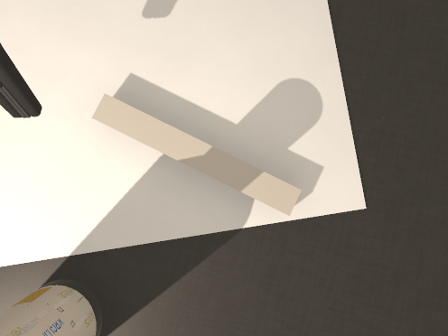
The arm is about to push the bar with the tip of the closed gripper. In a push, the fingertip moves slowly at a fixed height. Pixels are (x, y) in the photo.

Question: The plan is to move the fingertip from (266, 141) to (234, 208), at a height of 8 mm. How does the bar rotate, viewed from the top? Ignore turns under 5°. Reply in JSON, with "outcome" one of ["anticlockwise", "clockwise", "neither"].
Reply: {"outcome": "clockwise"}

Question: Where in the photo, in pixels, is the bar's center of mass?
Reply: (196, 154)

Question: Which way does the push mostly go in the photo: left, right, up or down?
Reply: down
